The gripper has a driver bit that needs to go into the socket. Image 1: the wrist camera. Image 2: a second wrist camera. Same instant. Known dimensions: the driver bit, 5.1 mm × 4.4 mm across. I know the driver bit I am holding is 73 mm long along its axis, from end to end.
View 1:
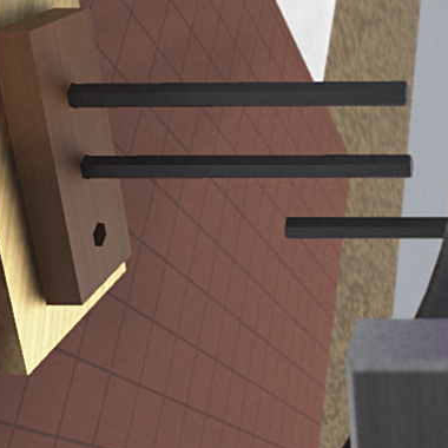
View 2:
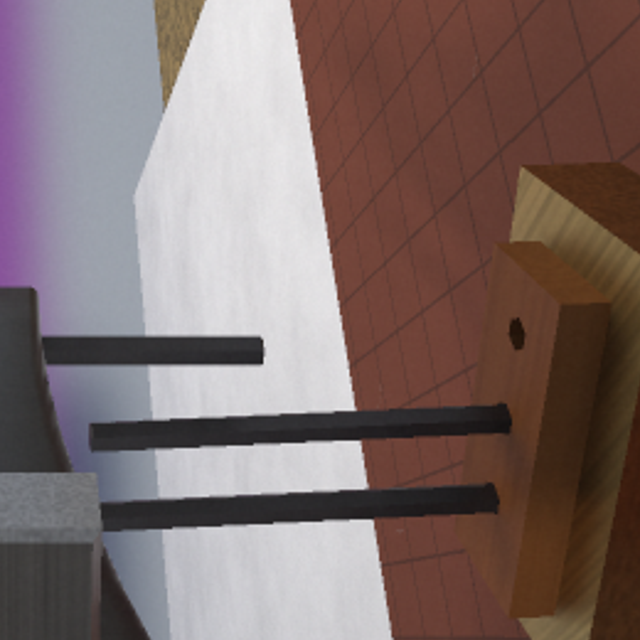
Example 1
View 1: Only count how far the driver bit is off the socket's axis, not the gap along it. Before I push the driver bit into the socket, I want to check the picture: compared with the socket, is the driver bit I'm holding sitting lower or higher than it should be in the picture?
higher
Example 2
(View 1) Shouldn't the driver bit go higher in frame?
No
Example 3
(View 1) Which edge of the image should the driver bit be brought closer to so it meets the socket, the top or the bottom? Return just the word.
bottom
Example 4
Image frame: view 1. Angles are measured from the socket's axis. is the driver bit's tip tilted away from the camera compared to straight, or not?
no
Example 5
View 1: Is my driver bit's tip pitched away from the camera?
No.
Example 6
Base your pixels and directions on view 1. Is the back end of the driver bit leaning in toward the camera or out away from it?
away
